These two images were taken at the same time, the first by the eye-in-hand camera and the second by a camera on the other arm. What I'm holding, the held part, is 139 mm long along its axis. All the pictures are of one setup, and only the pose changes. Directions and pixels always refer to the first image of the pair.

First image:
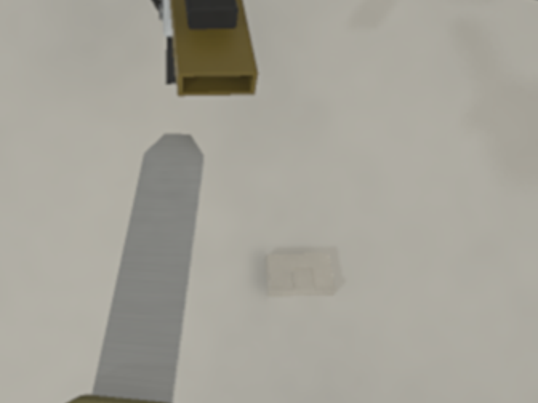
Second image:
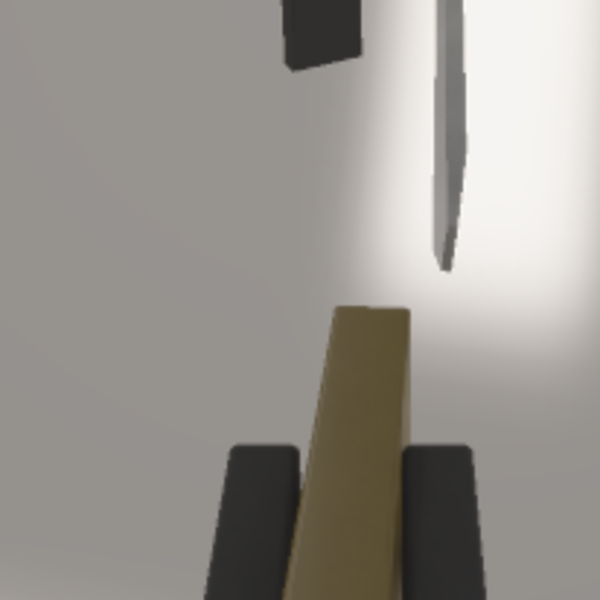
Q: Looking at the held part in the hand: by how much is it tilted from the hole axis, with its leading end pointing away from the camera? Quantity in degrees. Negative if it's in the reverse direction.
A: 3

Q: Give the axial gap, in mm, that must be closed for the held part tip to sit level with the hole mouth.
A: 10.7 mm

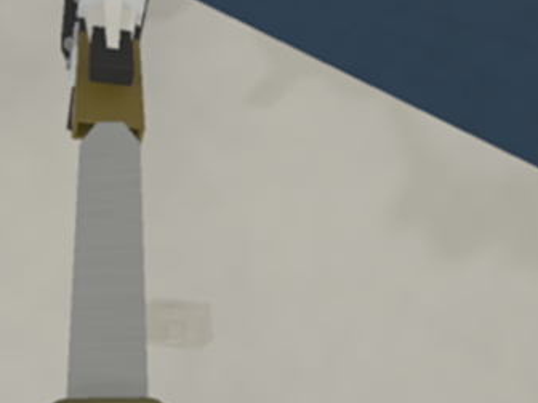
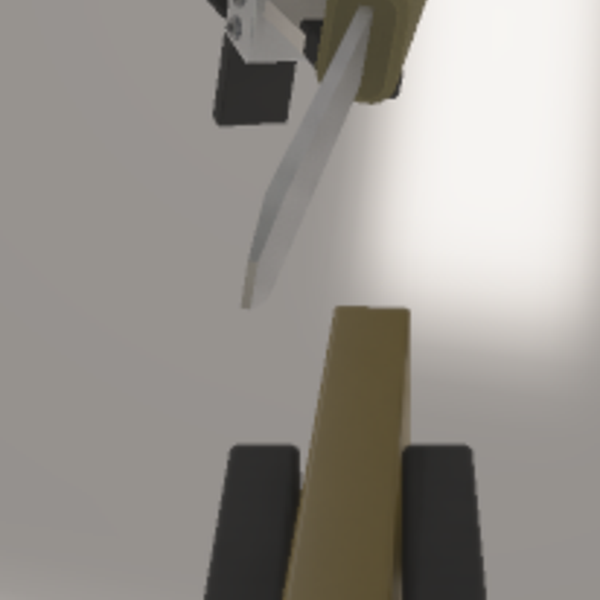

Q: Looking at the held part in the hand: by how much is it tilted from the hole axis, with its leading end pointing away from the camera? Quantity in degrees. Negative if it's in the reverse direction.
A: -5

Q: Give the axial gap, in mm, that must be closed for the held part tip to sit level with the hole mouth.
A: 15.5 mm
